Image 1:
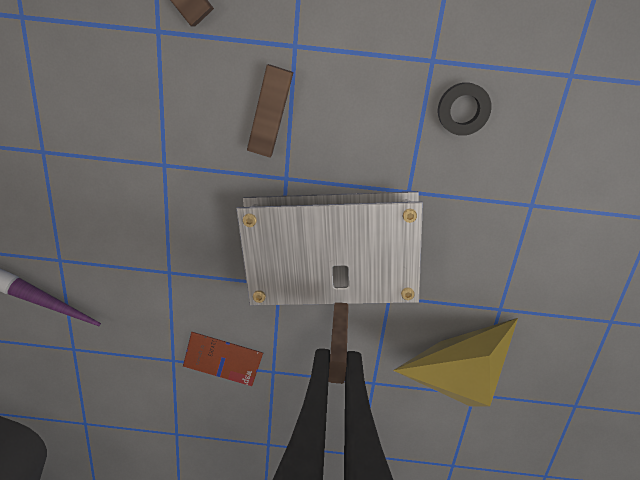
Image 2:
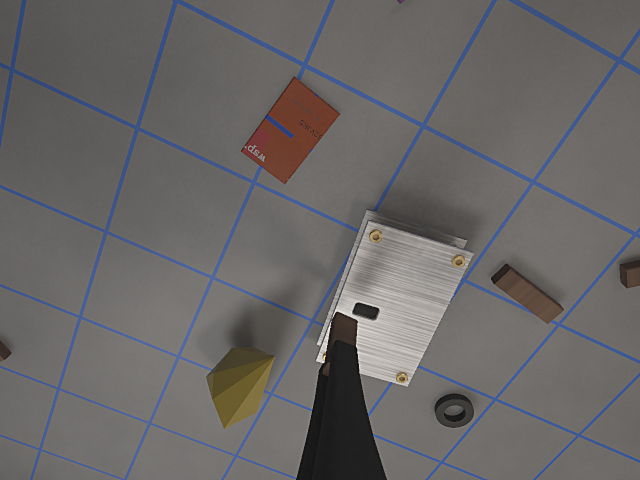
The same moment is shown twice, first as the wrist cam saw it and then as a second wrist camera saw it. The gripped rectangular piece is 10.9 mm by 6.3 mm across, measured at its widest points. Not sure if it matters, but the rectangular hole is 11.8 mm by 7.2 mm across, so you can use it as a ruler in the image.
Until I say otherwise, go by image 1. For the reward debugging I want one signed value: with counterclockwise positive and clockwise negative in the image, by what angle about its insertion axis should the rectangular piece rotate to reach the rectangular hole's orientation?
7°
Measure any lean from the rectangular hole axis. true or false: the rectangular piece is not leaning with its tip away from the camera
true
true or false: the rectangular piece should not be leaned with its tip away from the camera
false
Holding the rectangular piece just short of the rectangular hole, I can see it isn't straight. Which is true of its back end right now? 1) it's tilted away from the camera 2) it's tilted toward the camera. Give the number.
1
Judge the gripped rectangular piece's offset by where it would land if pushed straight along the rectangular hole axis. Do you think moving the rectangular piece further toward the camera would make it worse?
No
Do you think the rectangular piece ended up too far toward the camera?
No
